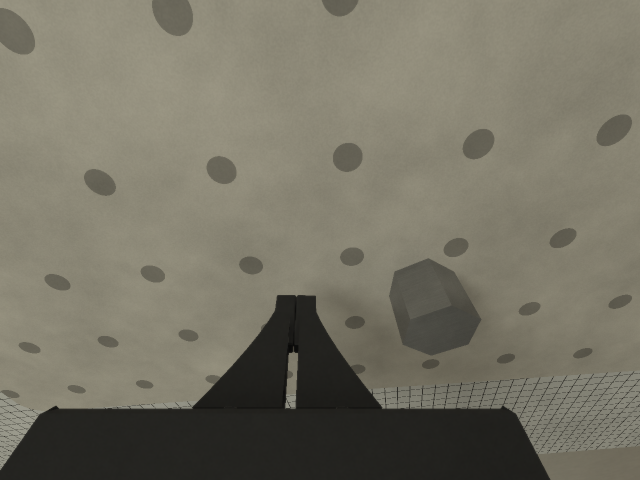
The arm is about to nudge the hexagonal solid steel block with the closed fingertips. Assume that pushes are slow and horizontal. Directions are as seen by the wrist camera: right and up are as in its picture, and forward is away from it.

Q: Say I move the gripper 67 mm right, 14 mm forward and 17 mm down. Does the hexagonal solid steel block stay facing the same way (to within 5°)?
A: No.

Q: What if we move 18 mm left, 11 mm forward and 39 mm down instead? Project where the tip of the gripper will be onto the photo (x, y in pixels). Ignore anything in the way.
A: (264, 365)

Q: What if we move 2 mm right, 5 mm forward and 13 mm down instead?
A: (301, 321)

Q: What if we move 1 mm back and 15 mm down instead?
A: (296, 328)

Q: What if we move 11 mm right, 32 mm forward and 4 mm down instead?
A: (317, 294)
